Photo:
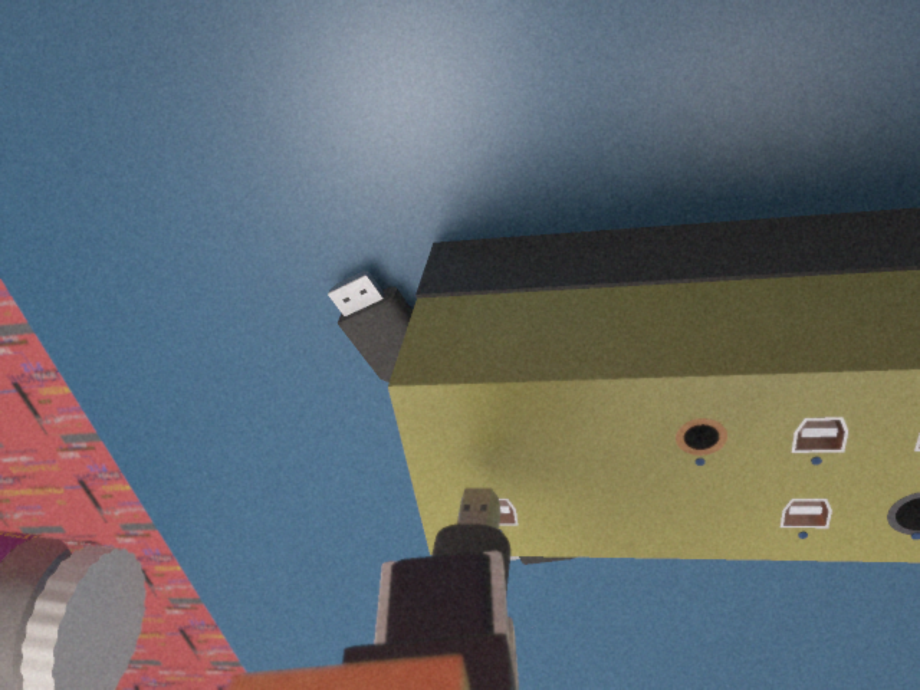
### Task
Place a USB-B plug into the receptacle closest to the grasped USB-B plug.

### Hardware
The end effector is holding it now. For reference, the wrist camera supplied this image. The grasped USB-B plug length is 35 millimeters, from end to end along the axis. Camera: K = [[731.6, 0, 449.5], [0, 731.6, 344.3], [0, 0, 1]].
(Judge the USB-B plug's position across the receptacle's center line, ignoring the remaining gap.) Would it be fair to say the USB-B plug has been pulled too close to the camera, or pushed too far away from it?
pulled

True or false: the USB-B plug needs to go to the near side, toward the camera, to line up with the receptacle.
False

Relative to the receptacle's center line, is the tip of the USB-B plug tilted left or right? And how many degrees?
0.8 degrees right

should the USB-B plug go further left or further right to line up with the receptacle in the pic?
further right

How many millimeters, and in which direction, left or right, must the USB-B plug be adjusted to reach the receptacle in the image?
3.6 mm, right

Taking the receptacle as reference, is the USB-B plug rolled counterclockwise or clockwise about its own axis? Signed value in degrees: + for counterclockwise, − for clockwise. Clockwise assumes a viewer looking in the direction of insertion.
0.0

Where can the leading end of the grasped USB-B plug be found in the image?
(480, 499)

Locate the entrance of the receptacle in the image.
(495, 512)

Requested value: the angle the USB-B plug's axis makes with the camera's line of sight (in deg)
48.1

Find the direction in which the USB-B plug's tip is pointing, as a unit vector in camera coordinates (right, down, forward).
[0.15, -0.58, 0.80]

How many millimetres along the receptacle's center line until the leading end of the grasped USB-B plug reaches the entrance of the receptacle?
9.6 mm

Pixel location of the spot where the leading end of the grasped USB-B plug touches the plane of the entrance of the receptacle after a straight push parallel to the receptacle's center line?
(485, 467)

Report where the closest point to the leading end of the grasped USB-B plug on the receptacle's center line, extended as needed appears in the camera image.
(491, 544)
